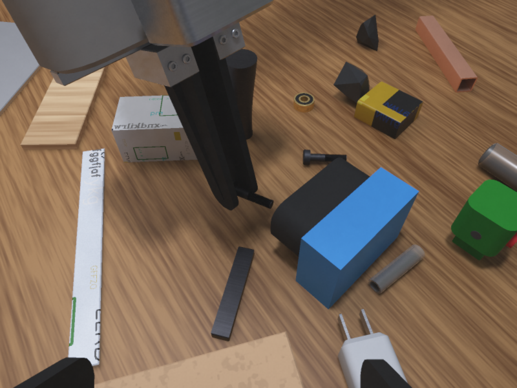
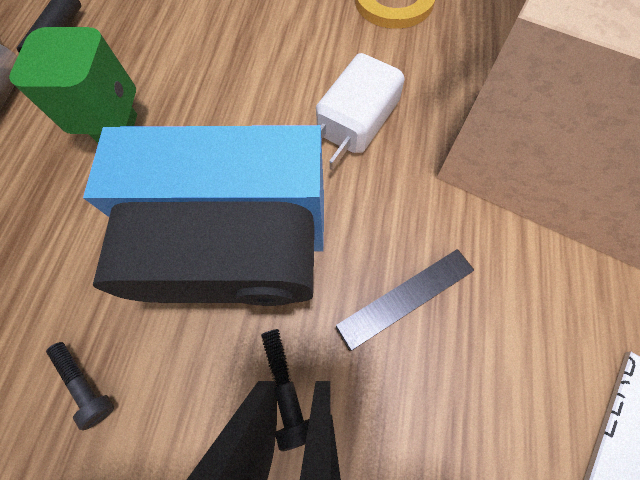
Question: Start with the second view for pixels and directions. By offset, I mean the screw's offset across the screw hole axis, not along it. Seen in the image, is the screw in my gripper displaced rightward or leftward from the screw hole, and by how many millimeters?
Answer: Rightward, 2.2 mm
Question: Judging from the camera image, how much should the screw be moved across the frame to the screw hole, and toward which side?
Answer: 2.2 mm toward the left
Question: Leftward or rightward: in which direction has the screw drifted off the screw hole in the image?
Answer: Rightward
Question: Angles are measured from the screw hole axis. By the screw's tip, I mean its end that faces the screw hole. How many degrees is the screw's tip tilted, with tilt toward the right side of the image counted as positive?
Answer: -18°
